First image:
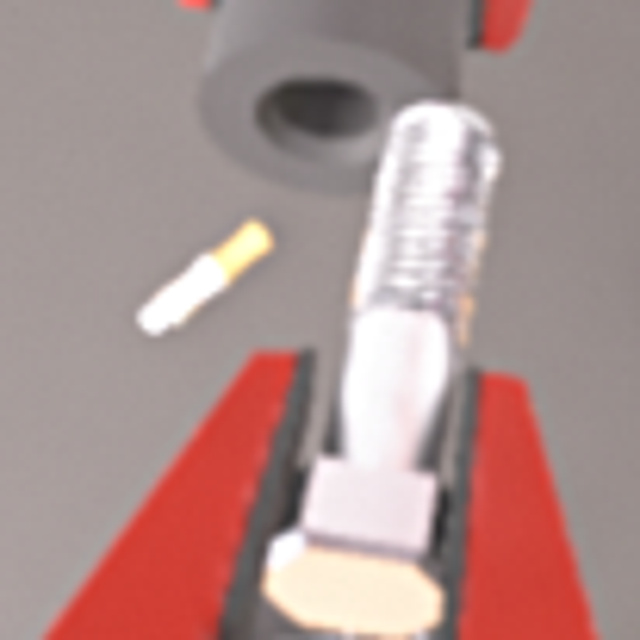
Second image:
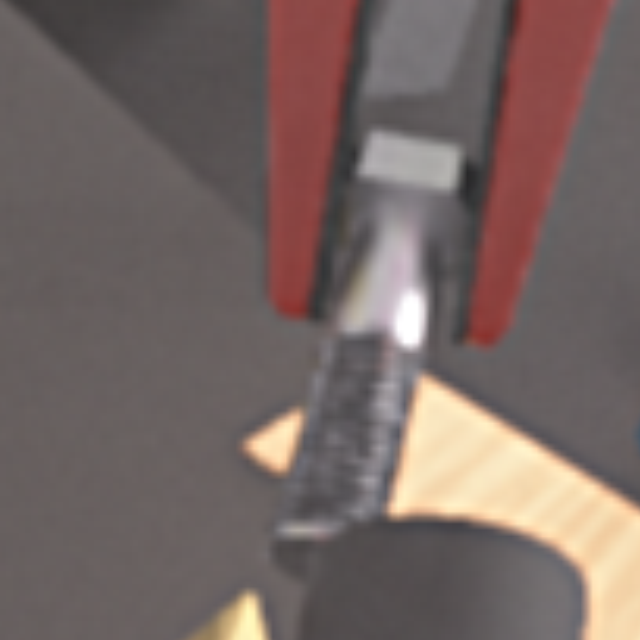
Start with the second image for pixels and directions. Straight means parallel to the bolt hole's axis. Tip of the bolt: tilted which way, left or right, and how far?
3° to the left
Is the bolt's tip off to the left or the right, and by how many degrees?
The left, 3°
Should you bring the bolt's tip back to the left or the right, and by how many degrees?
The right, 3°
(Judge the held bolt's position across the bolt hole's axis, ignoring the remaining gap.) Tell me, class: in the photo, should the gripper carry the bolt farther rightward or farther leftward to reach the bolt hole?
It should carry it farther rightward.
